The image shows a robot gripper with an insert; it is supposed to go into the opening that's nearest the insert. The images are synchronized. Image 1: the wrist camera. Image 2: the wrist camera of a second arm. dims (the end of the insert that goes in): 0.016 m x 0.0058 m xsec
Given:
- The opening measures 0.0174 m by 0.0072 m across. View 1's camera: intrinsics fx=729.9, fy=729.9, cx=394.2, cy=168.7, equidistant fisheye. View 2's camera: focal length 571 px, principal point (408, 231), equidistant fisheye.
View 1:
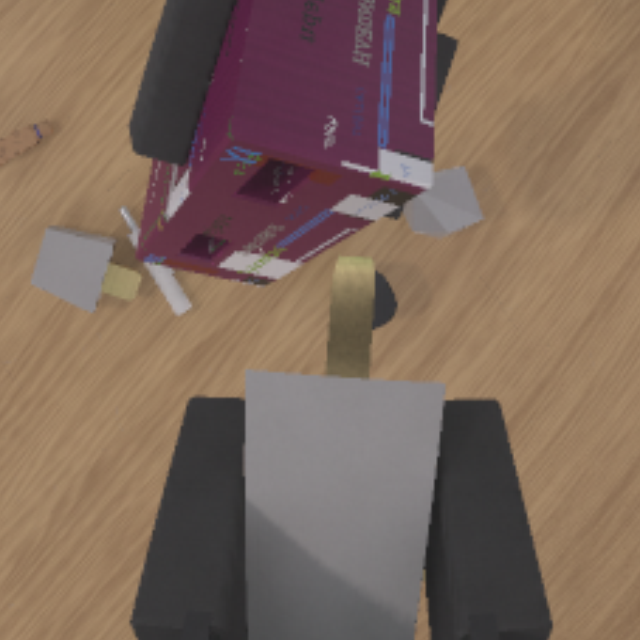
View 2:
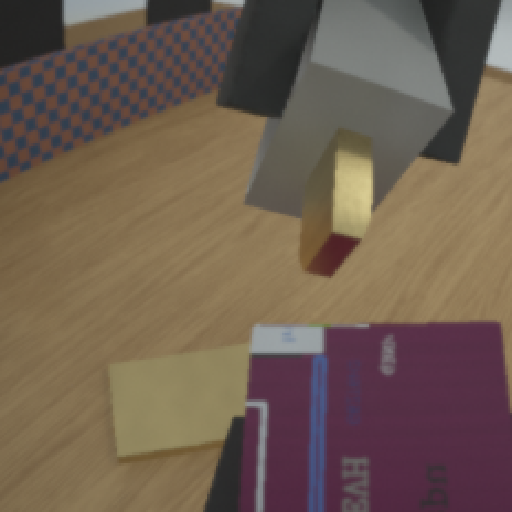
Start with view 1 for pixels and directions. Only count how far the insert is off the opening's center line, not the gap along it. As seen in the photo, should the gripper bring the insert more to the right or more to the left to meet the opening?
It should bring it more to the left.
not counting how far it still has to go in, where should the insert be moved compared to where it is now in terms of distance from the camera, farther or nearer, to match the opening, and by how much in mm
farther, 3 mm
